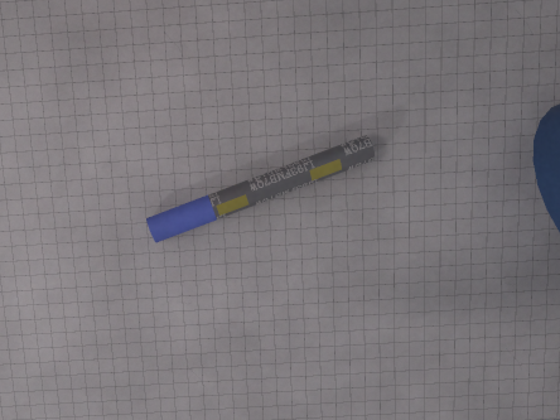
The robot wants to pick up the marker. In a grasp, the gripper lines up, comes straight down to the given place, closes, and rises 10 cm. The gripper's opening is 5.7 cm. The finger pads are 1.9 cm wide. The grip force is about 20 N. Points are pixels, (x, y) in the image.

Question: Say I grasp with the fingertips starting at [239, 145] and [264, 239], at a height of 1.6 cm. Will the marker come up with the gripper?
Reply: No.
